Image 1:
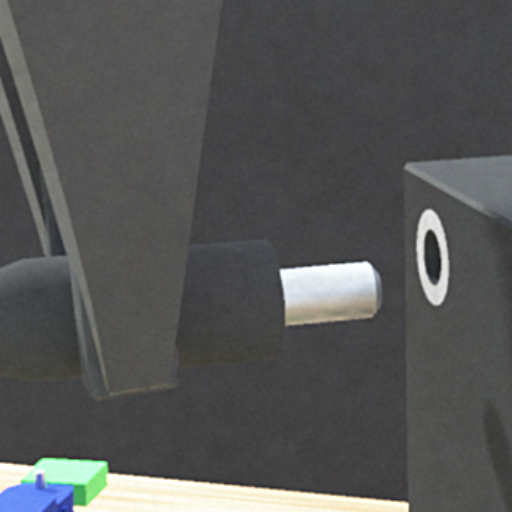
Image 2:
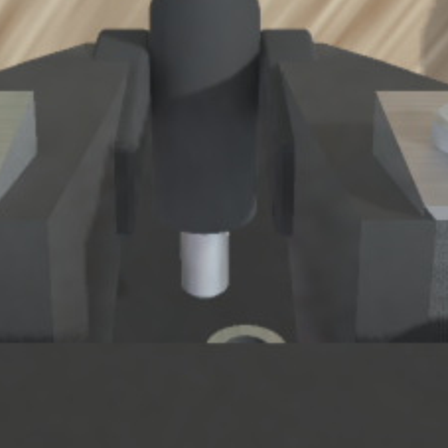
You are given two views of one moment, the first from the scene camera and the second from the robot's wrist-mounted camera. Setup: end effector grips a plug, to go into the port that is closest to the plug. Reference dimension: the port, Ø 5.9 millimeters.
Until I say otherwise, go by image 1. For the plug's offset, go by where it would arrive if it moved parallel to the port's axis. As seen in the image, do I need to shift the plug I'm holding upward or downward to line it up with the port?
upward
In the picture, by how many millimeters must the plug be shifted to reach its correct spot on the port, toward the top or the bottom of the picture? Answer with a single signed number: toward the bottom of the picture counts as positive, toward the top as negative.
-2.7 mm
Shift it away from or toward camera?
Away
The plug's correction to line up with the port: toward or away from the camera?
Away
